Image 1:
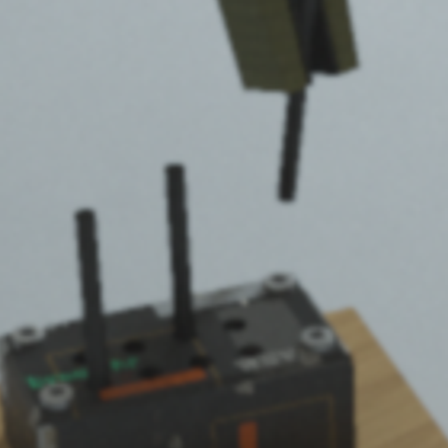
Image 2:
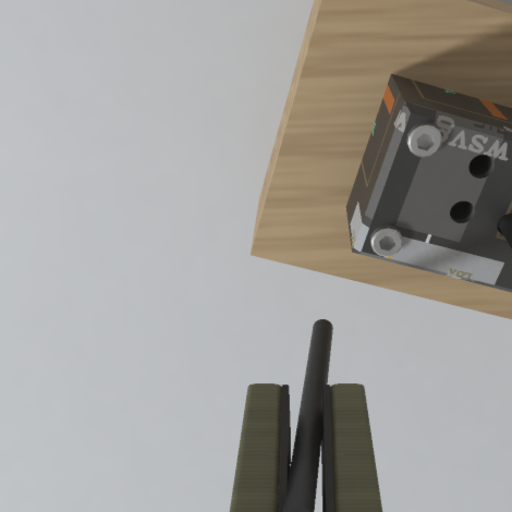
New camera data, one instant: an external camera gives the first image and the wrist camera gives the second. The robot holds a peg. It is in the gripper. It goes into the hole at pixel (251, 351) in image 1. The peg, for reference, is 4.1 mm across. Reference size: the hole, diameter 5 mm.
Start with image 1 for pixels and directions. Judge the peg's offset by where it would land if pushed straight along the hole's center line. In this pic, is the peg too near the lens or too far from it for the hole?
Too far
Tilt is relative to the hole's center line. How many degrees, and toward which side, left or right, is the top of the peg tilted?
7.0 degrees, right
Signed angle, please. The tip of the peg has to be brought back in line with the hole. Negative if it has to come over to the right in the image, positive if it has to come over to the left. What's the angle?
-7.0°
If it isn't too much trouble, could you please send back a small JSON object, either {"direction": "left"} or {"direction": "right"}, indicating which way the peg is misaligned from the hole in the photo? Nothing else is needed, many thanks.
{"direction": "right"}
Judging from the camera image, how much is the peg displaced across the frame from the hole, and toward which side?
8.2 mm toward the right
